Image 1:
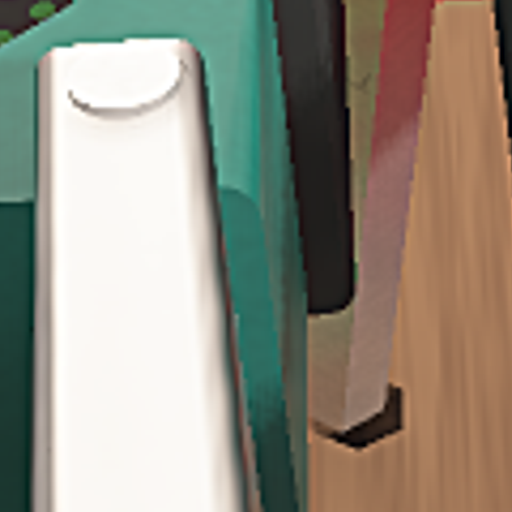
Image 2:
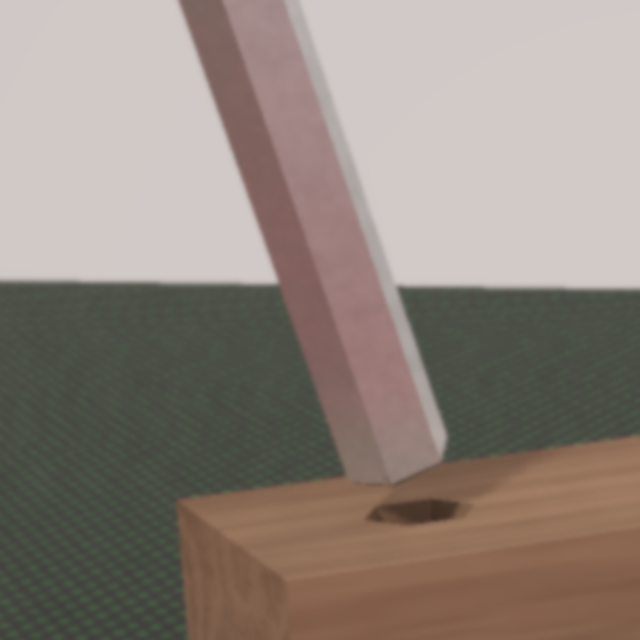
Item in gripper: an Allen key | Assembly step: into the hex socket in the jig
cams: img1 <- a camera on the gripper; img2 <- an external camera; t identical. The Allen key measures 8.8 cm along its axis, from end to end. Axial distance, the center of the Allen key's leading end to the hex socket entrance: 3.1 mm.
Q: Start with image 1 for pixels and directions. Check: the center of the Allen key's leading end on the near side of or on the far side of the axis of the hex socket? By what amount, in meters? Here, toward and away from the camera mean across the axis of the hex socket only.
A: near side, 0.001 m
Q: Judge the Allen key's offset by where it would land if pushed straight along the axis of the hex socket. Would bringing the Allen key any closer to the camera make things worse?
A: Yes
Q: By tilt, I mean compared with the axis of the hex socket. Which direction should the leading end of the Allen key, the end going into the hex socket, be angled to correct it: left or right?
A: right
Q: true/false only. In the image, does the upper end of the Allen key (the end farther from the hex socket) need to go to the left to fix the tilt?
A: true
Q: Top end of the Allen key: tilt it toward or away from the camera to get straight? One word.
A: away
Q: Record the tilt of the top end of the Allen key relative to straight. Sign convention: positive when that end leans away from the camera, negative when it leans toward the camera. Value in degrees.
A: -17.5°
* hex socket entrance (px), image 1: (358, 410)
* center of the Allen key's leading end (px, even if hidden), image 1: (339, 389)
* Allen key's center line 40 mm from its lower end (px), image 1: (368, 96)
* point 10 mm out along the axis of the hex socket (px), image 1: (348, 313)
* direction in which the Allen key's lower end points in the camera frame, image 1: [-0.02, 0.62, 0.78]
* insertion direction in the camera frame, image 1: [0.10, 0.82, 0.56]
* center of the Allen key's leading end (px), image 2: (400, 464)
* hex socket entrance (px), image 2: (419, 512)
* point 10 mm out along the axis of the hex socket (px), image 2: (409, 362)
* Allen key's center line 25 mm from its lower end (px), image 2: (279, 117)
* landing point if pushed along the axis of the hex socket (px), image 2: (403, 510)
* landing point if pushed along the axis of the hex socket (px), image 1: (343, 418)
